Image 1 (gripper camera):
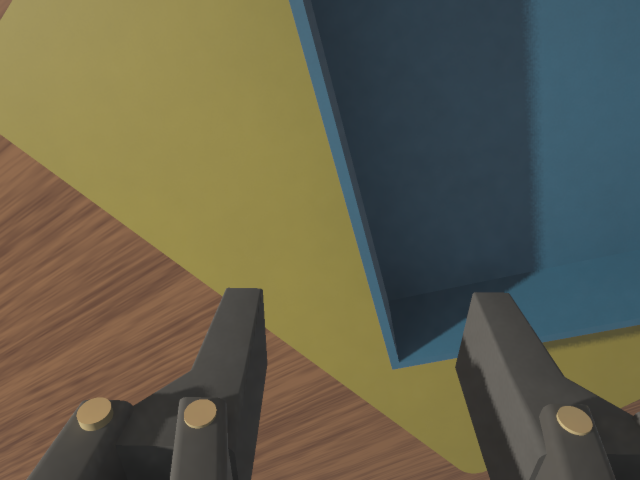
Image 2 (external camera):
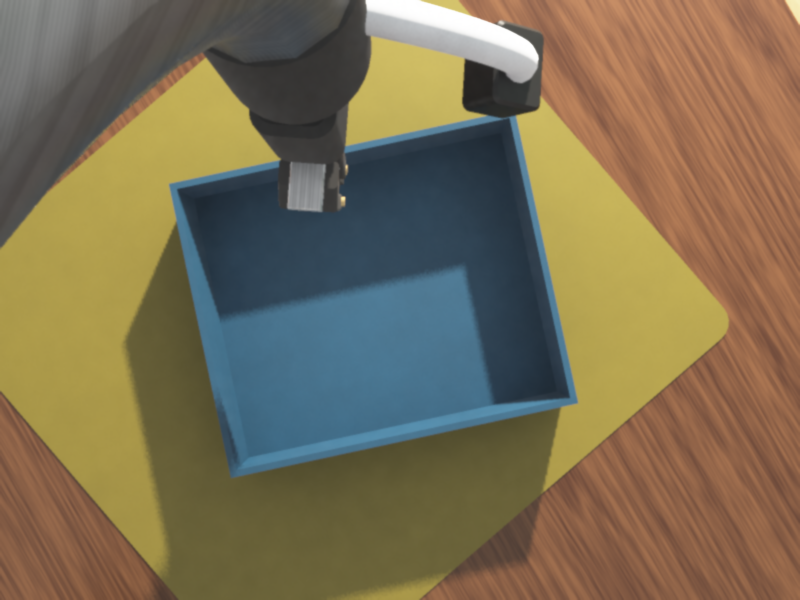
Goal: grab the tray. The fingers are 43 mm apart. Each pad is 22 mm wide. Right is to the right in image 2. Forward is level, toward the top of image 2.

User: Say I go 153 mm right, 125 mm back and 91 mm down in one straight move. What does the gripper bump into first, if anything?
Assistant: The tray
